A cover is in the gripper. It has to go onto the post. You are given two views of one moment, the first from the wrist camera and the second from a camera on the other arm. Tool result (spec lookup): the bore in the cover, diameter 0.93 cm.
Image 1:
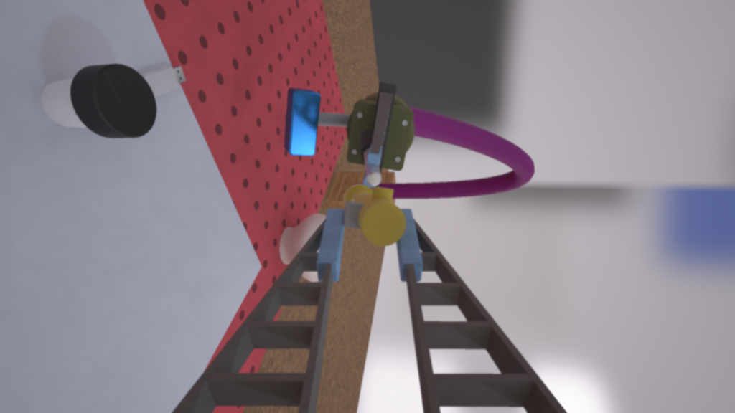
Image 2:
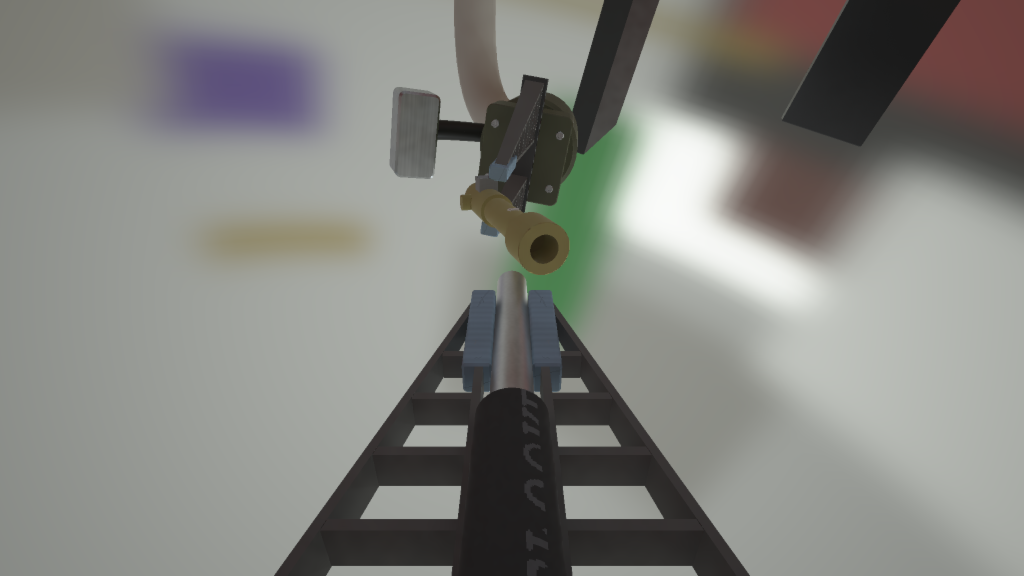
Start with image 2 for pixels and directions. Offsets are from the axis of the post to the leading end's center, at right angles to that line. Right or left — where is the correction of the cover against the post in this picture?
Left
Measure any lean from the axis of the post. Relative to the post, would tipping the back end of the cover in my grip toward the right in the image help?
Yes
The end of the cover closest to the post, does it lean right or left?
It leans right.
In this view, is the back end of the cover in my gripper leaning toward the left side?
Yes
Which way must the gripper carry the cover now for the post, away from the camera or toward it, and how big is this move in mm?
Away from the camera, 7 mm.
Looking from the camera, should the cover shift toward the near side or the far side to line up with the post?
Far side
